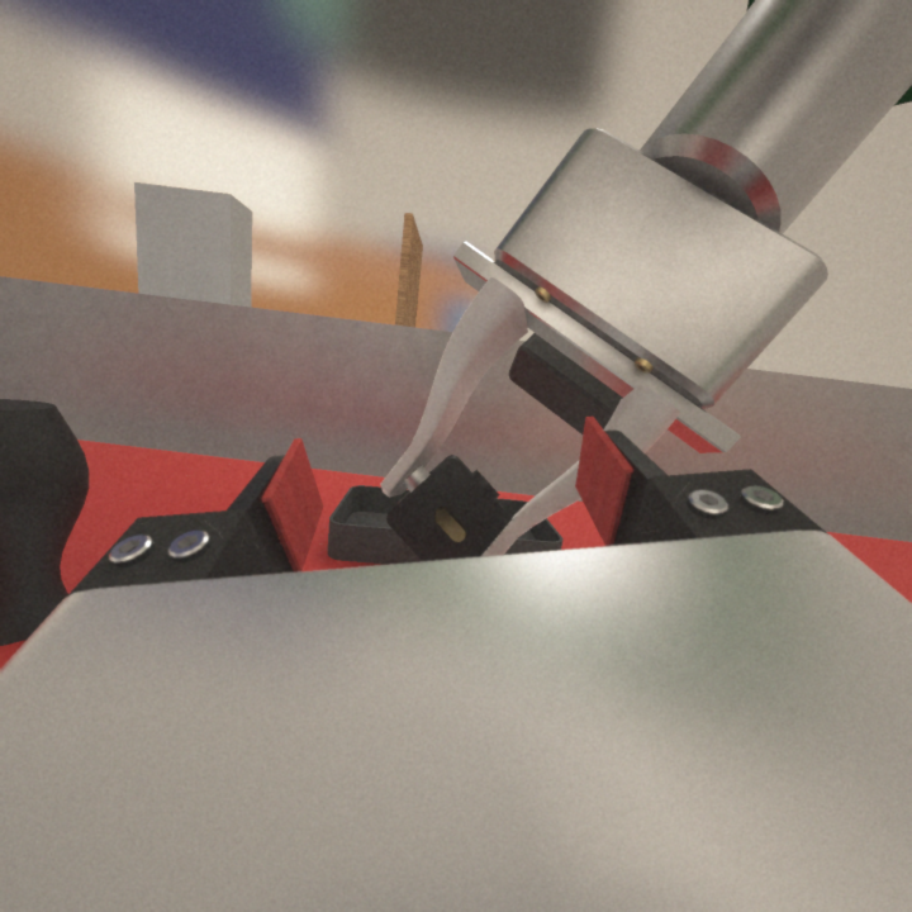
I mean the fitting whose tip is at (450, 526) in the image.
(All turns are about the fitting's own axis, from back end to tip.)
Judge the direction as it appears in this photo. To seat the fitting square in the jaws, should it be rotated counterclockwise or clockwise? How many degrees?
8° counterclockwise
